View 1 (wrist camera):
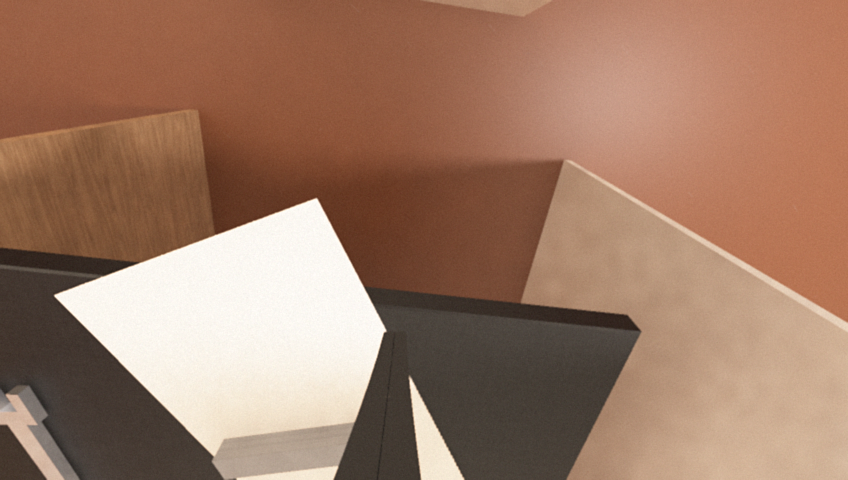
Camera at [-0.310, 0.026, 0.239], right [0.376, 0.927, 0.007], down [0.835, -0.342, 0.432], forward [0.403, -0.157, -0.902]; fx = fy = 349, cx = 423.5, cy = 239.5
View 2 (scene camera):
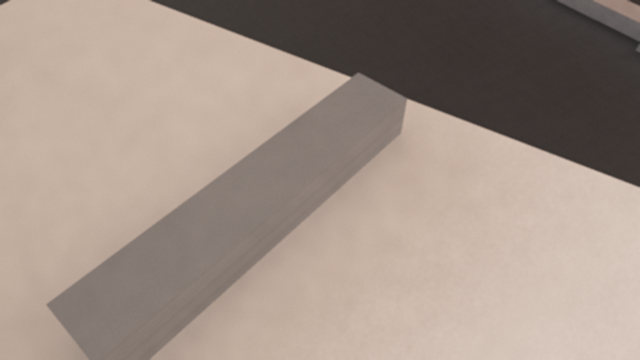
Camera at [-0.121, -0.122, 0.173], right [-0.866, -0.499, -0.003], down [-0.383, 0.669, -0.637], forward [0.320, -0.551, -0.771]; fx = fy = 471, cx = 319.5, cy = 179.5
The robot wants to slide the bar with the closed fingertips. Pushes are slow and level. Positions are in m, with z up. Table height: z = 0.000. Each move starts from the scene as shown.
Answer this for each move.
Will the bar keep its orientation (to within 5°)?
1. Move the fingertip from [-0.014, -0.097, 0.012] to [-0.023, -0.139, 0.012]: Yes
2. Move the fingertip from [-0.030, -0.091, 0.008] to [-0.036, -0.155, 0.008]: Yes
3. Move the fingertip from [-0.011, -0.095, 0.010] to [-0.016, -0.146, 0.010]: Yes
